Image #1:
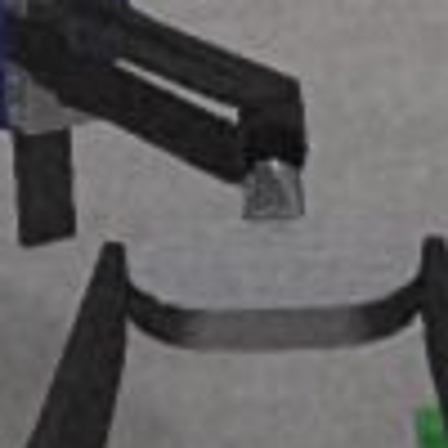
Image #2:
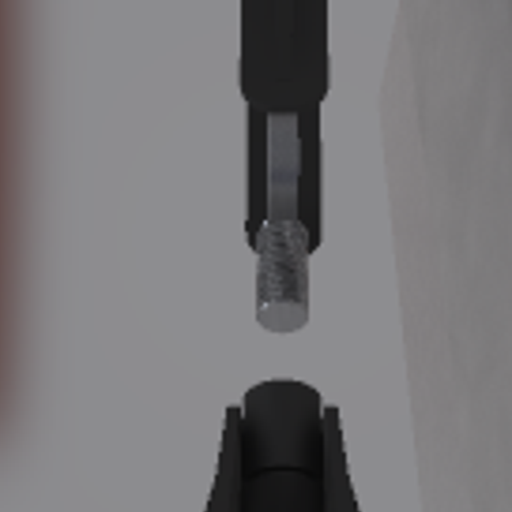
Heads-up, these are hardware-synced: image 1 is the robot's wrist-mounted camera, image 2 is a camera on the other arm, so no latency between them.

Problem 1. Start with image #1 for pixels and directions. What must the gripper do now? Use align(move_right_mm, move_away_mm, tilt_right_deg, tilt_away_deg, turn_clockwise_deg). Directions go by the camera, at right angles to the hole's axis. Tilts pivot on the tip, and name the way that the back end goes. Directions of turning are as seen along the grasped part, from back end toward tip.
align(-0.3, 0.0, 0, 0, 0)
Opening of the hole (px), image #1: [271, 150]
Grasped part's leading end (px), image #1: [273, 186]
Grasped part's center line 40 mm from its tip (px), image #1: [275, 294]
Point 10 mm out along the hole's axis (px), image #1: [271, 169]
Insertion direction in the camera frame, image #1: [-0.04, -0.21, 0.98]
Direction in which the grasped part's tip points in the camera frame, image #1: [-0.04, -0.21, 0.98]
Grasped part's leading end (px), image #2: [282, 318]
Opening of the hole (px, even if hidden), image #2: [282, 401]
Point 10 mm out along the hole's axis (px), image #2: [282, 354]
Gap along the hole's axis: 18.4 mm
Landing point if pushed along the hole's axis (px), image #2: [282, 402]
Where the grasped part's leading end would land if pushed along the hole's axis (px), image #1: [273, 150]

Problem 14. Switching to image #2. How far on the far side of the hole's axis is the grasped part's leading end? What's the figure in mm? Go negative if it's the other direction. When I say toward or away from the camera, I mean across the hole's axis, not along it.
0.3
